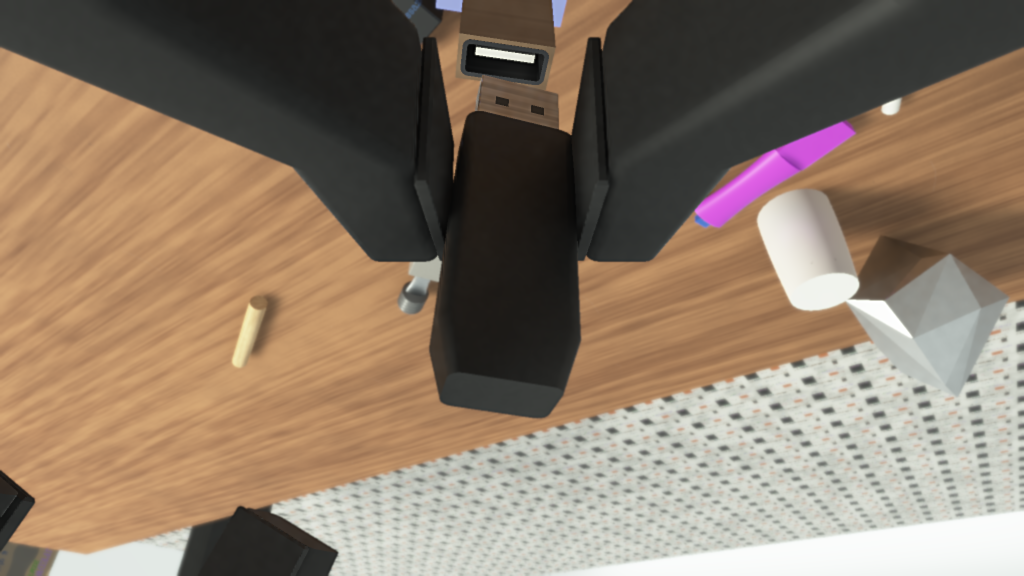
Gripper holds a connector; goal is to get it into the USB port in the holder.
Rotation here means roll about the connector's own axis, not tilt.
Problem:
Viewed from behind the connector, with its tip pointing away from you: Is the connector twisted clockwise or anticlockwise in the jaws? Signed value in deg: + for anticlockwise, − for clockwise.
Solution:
-14

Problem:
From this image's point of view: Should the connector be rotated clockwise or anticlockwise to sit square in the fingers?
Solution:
anticlockwise

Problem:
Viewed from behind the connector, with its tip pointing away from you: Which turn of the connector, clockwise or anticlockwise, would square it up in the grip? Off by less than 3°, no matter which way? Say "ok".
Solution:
anticlockwise

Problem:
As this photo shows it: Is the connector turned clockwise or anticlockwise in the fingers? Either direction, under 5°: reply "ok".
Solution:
clockwise
